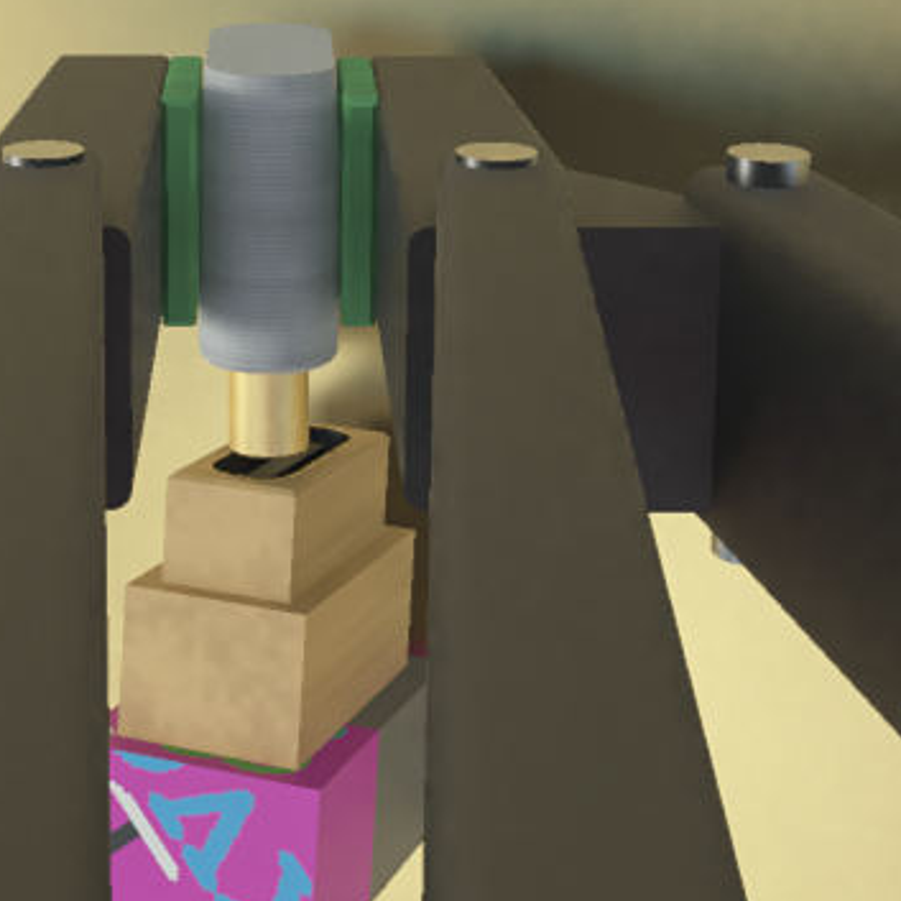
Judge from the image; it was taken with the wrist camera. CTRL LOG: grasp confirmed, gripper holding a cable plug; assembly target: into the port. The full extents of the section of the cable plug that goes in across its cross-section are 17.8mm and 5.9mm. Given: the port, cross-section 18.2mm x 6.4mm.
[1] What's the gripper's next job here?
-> Swing the cable plug's rear end 3 deg right and 7 deg to the far side, pivoting on its tip. Turn it 21 deg clockwise, as seen from its rear end. Shift the cable plug 1.3 mm right and 0.6 mm to the far side. Then guide it straight in.
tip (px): [268, 418]
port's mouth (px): [283, 451]
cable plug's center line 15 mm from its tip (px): [269, 227]
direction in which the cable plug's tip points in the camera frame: [0.00, 0.98, 0.18]
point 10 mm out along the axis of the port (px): [290, 322]
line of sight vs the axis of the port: 77 deg
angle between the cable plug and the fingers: 90 deg
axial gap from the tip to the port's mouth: 2.6 mm
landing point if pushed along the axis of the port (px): [266, 452]
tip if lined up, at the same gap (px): [285, 417]
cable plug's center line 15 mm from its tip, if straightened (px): [279, 223]
